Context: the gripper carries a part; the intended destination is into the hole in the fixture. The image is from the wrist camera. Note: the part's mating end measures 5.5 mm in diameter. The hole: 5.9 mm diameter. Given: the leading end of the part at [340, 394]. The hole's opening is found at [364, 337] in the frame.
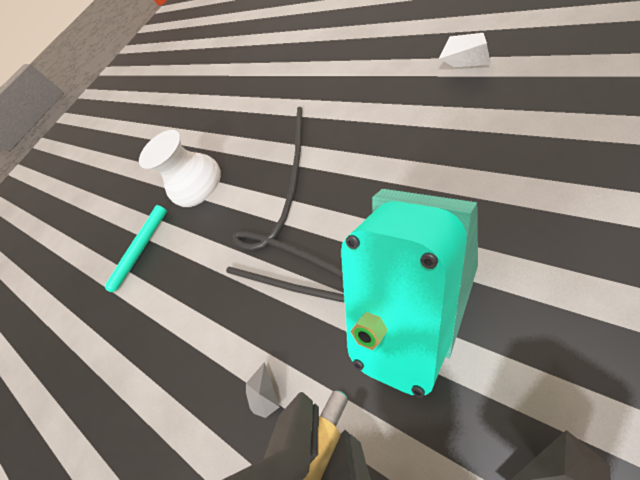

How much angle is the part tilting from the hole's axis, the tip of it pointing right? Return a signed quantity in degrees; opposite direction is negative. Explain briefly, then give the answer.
Tip at [340, 394]
10 mm back along its center line: [326, 423]
If it were straight, that would be at [323, 421]
The difference has a component of 3.9 px right
At about 3.6 px/mm, that's 3.9 / 3.6 = 1.1 mm
Its back end leans asin(1.1 / 10) = 6° that way, so its tip points left
=> -6

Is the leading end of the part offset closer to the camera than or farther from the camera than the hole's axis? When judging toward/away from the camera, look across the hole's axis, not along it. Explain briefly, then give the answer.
Tip at [340, 394], hole at [364, 337]
Gap along the axis ≈ 29.0 mm
Pushed straight in, it lands at [380, 334]
Its miss has a component of 11.3 px closer to the camera
Scale that way ≈ 1.66 px/mm
Offset = 11.3 / 1.66 = 6.8 mm
=> closer

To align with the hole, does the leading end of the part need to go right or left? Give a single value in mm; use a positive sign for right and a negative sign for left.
-4.3

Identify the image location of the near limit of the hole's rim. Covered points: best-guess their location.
[367, 333]

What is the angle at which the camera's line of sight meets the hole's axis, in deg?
52 deg

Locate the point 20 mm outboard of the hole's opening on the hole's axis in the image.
[338, 374]

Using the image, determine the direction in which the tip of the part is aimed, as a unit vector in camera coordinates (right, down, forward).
[0.47, -0.53, 0.71]
